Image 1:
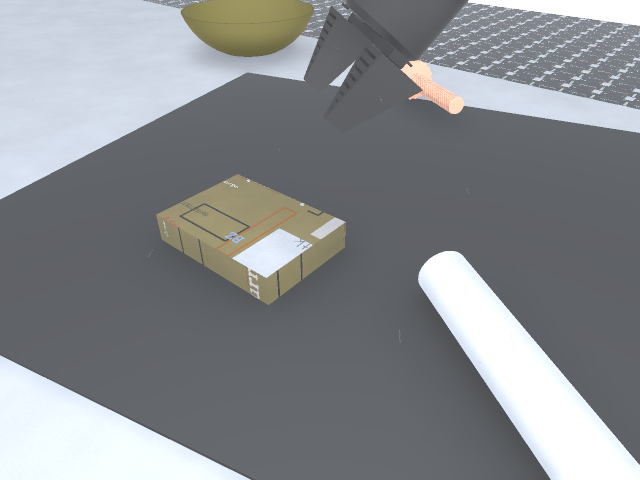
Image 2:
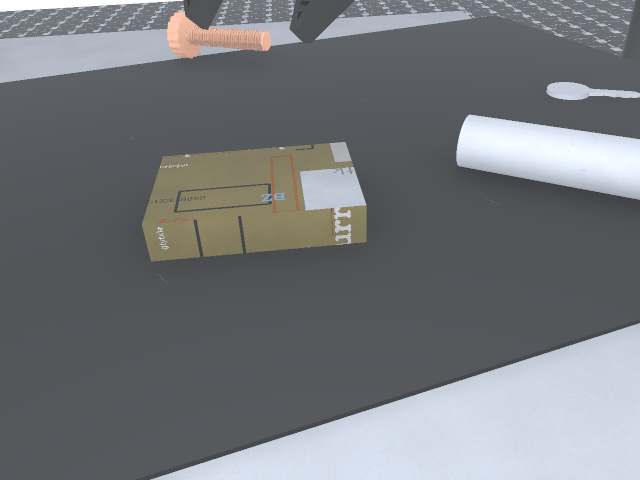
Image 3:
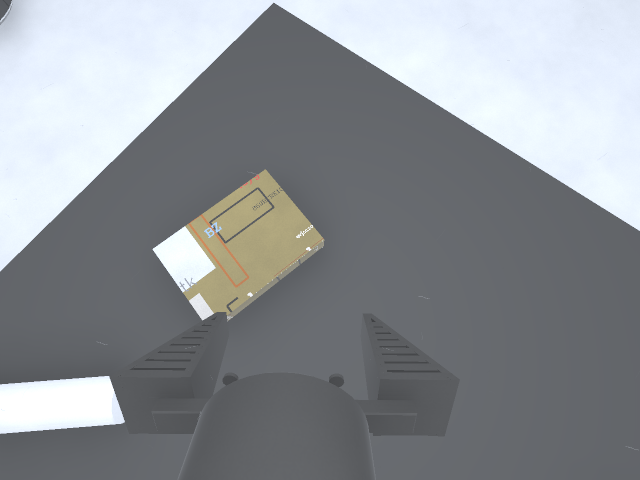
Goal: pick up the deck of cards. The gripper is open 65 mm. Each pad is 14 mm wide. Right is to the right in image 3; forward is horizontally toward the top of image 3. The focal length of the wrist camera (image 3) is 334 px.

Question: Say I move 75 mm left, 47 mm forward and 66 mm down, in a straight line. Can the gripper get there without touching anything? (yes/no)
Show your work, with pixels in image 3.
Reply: Path of the gripper's tip: (294, 324) to (196, 256)
Height above the table: 71 mm to 5 mm
After 79 mm, a finger hits the deck of cards at (271, 280).
Answer: no
